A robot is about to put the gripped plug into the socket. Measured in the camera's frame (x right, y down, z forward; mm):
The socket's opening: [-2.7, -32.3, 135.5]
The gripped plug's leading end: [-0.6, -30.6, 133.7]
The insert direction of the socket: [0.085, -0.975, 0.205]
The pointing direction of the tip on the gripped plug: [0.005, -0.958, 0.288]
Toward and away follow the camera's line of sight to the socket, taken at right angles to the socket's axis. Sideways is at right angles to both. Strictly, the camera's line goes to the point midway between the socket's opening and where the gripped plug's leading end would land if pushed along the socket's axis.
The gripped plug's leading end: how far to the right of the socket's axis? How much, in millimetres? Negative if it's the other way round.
2.2

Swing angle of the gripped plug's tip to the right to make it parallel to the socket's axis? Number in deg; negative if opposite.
4

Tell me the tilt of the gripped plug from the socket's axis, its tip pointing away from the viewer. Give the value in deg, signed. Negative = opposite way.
5

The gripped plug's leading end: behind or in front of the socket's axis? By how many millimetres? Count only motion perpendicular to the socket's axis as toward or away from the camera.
in front, 1.6 mm
